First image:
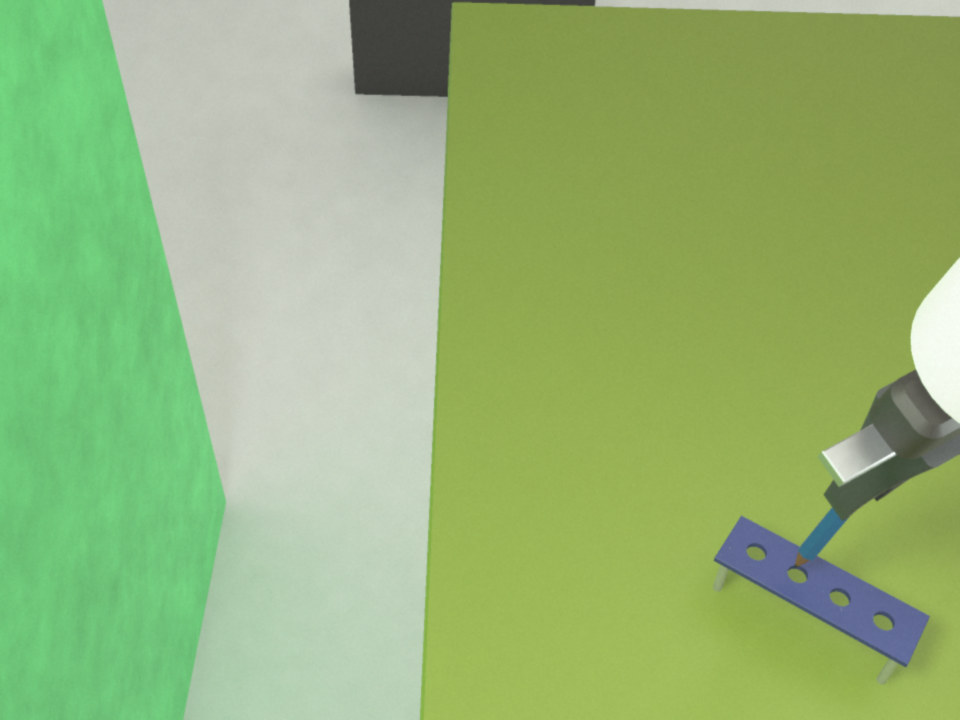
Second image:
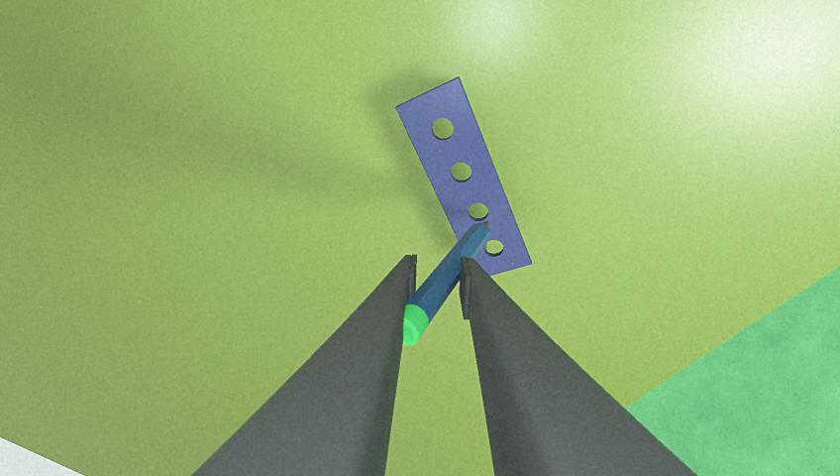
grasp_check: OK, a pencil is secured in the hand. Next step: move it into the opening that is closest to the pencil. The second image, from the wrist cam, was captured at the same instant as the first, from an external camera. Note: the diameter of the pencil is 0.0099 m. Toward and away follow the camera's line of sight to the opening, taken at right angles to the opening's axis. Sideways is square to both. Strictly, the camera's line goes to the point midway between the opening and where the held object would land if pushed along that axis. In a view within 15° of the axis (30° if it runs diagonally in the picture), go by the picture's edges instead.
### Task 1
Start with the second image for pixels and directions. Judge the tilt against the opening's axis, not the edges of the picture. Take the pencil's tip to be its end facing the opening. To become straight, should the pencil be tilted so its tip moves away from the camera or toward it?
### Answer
It should be tilted so its tip moves toward the camera.
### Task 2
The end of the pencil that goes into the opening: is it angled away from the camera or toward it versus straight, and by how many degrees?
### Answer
Away from the camera, 4°
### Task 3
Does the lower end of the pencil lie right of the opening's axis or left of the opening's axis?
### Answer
right
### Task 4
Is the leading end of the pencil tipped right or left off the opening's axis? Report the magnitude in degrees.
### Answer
15° right
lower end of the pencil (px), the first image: (794, 567)
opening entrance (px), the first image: (797, 574)
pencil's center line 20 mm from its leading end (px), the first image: (814, 543)
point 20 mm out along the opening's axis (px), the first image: (807, 552)
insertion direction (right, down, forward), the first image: [-0.03, 0.68, 0.74]
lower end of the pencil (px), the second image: (487, 222)
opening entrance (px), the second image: (478, 212)
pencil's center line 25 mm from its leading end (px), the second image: (472, 242)
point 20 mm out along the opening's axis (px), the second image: (476, 230)
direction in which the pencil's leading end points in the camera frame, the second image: [0.41, -0.38, 0.83]
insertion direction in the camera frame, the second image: [0.16, -0.48, 0.86]
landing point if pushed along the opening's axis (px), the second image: (488, 213)
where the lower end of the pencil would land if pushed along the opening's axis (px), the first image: (790, 578)
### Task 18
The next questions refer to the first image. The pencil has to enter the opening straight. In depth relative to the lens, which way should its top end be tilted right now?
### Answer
Toward the lens
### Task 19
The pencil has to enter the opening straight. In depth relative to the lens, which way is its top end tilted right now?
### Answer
Away from the lens
